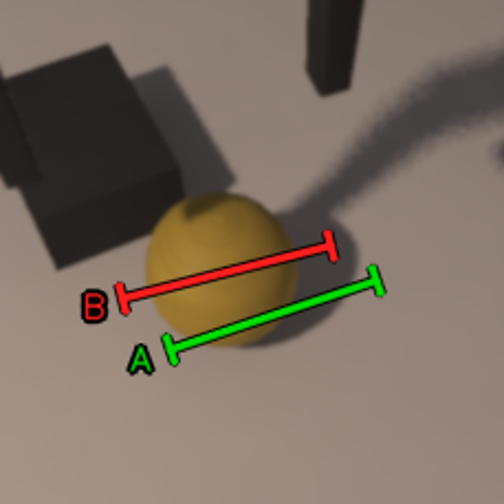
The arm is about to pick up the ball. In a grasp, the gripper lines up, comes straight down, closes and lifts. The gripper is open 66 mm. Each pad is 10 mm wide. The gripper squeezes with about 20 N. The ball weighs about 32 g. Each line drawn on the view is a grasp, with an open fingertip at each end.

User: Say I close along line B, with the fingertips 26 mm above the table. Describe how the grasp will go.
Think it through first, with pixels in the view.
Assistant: Open fingertips: [122, 298] and [330, 245]
Way in: clear.
The fingers overlap it by 21 mm from their tips.
Width at the pads: 46 mm
Once gripped, the pads press on it about 10° from head-on.
Weight: about 32 g
Center of mass: [222, 271], 3 mm horizontally from the middle of where it's gripped
The pads can hold that.
Answer: It's held firmly, and lifts cleanly.
